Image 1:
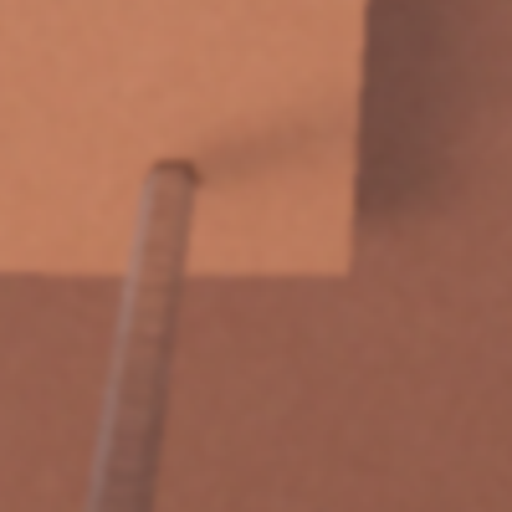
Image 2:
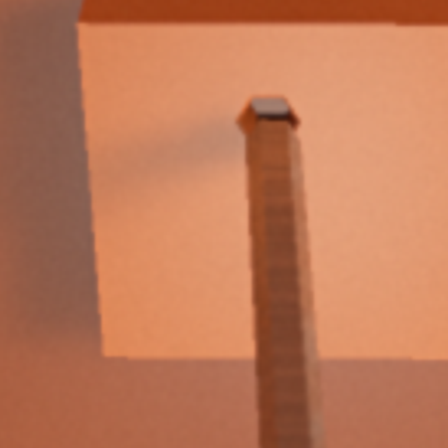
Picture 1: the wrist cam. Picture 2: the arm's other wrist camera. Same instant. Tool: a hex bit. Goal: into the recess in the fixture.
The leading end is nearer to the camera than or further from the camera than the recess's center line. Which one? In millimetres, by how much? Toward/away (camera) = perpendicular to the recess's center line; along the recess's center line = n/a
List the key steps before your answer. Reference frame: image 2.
Image 2: leading end at (272, 139), recess at (268, 121)
Image 1: leading end at (169, 188), recess at (174, 184)
Let g be the gap along the axis, d the offset away from image 2's camera, and s the offset to the right in image 2
s ≈ 0.5 mm
In image 2 it looks 1.4 mm out along the axis: 0.47 g + 0.88 d = 1.4
In image 1 it looks 0.4 mm out along the axis: 0.49 g - 0.87 d - 0.1 s = 0.4
Solving: g = 1.9 mm, d = 0.6 mm
Answer: Further, 0.6 mm
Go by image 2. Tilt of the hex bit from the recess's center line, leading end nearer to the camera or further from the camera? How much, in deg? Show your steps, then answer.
If it were straight, the hex bit would be seen about 29° from end-on
It's seen about 30° from end-on
Its rear end leans 30 - 29 = 1° further from the camera, so its leading end points nearer to the camera
Answer: Nearer, 1 deg
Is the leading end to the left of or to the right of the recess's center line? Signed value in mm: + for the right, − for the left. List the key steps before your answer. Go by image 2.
Leading end at (272, 139), recess at (268, 121)
Gap along the axis ≈ 2.0 mm
Pushed straight in, it lands at (273, 128)
Its miss has a component of 6.1 px to the right
Scale that way ≈ 11.9 px/mm
Offset = 6.1 / 11.9 = 0.5 mm
Answer: 0.5
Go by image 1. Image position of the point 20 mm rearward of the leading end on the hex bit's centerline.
(150, 310)
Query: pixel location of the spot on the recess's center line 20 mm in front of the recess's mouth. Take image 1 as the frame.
(174, 308)
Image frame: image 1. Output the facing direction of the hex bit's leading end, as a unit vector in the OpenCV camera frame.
[0.08, -0.59, 0.81]
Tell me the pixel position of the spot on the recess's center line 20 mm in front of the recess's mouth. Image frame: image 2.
(257, 245)
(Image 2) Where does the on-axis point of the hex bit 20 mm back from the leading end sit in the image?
(281, 269)
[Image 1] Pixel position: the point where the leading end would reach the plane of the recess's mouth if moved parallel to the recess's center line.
(169, 177)
